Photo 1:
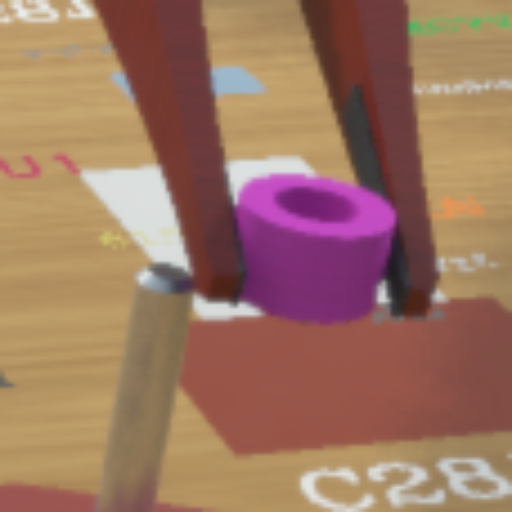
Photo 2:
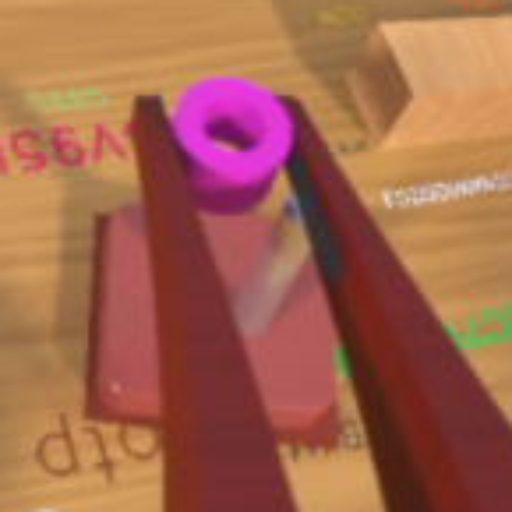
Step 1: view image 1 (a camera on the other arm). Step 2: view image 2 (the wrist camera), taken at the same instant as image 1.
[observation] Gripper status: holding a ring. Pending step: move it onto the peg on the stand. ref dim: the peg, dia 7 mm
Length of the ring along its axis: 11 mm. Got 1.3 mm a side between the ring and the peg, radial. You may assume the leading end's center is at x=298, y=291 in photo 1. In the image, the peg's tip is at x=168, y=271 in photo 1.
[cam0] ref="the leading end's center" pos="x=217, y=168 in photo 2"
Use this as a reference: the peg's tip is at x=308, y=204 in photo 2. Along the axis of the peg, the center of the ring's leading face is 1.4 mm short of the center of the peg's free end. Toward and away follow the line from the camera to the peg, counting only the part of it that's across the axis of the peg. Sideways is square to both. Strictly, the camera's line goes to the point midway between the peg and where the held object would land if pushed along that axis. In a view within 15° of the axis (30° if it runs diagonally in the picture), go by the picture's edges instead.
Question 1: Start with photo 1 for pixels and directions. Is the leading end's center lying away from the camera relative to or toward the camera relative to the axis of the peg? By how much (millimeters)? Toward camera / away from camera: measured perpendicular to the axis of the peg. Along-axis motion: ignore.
Toward, 2 mm

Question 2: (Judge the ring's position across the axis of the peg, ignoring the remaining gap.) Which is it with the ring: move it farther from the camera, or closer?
Move it farther from the camera, 2 mm.

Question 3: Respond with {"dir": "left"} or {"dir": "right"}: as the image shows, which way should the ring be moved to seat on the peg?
{"dir": "left"}

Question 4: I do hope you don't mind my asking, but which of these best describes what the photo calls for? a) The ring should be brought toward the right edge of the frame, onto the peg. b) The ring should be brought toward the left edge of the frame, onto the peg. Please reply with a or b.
b
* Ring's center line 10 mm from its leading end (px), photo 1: x=315, y=210
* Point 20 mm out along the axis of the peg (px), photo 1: x=198, y=108
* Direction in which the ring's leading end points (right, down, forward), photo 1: [-0.10, 0.87, 0.48]
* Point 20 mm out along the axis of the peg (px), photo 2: x=348, y=123
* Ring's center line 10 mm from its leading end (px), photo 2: x=232, y=127
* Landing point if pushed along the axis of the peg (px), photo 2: x=215, y=173
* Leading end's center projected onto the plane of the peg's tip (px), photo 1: x=296, y=302

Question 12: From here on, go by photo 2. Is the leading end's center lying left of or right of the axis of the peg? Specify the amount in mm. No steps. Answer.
Left, 15 mm

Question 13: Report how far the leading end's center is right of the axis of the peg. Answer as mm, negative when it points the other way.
-15
